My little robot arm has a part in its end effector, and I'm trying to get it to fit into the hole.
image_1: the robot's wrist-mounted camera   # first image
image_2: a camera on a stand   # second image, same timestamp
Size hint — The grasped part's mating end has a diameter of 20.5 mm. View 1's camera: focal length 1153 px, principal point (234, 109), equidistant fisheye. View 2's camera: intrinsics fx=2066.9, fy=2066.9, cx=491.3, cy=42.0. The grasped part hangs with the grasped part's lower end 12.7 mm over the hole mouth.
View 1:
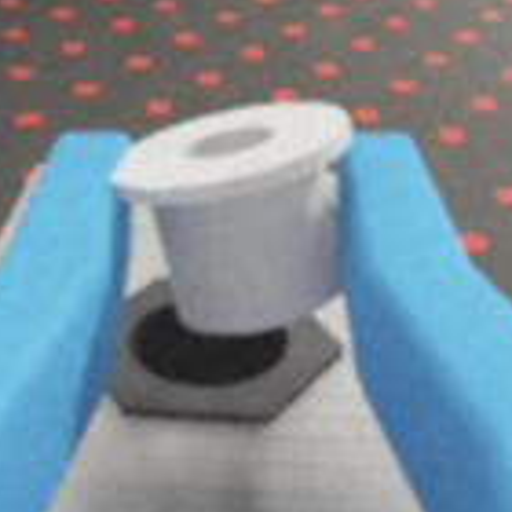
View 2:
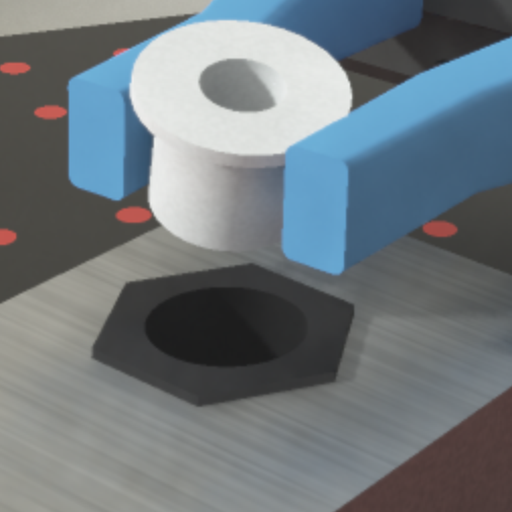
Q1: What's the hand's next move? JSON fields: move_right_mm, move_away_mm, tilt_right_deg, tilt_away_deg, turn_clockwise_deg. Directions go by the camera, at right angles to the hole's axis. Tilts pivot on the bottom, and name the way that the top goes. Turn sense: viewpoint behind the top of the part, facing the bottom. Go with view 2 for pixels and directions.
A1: {"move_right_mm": 0.3, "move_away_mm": -11.0, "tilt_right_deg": -5, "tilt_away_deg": 15, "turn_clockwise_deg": 0}
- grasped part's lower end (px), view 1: (262, 293)
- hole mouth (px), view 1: (208, 339)
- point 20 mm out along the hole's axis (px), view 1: (206, 204)
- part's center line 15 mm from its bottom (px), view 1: (235, 174)
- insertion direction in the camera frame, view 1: [0.00, 0.92, 0.39]
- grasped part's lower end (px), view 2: (227, 198)
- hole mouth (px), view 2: (226, 325)
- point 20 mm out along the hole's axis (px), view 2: (230, 184)
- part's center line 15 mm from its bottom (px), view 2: (239, 109)
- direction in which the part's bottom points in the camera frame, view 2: [-0.18, 0.80, 0.57]
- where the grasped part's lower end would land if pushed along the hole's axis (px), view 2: (225, 284)
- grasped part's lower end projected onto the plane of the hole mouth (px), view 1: (261, 379)

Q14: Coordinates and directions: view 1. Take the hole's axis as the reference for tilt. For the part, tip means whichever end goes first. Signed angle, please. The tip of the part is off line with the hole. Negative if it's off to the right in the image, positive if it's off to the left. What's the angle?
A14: -13°

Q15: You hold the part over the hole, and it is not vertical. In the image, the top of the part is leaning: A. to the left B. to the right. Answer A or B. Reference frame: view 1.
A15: A
